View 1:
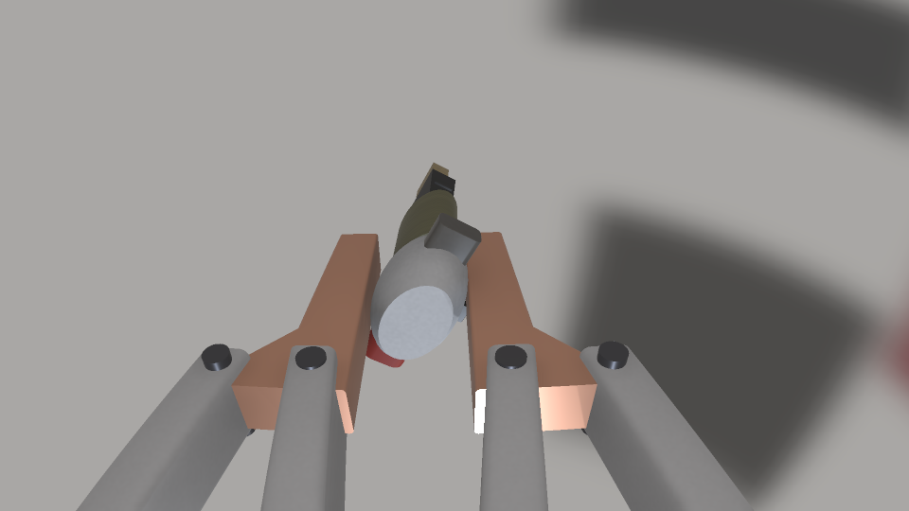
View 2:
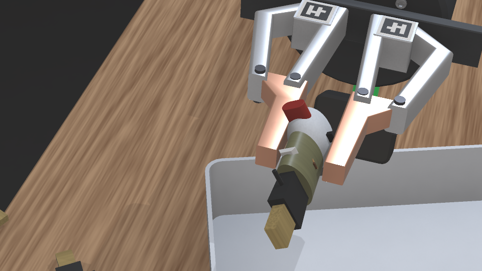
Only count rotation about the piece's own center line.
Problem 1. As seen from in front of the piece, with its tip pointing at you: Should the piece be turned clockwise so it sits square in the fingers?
Yes
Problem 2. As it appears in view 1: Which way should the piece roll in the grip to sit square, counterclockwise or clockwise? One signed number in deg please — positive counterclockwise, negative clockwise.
28
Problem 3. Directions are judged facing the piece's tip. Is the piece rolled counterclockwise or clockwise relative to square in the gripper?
Counterclockwise
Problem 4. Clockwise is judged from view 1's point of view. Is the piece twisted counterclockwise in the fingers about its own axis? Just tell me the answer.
No
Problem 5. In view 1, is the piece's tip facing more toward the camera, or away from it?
Away
